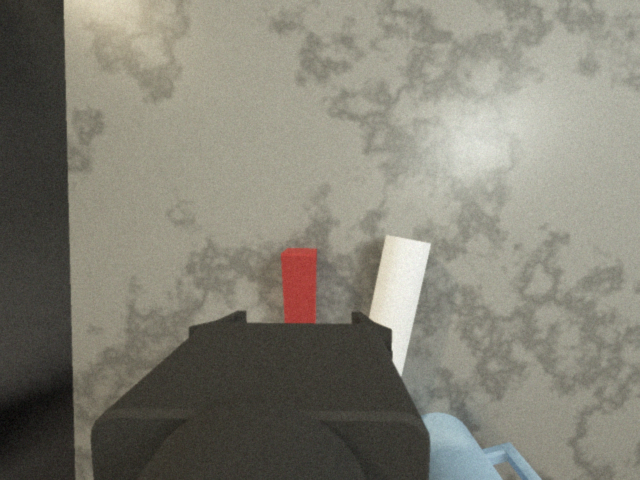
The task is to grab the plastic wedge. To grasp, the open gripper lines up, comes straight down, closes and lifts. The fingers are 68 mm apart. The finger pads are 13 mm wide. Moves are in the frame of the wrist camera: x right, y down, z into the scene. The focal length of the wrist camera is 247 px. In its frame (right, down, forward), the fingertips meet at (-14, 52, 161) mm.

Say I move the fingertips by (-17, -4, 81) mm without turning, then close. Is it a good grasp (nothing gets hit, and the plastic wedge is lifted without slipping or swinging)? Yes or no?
Yes

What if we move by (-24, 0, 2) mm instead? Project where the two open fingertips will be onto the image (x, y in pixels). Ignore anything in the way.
(211, 319) and (314, 320)

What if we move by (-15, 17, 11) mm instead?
(230, 338) and (328, 339)

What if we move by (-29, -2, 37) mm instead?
(224, 302) and (308, 303)

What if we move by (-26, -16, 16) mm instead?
(217, 289) and (312, 290)

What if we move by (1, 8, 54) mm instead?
(266, 309) and (344, 309)

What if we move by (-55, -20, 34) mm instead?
(190, 280) and (276, 281)

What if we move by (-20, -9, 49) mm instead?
(240, 291) and (320, 291)

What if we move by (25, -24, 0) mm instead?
(284, 282) and (389, 283)
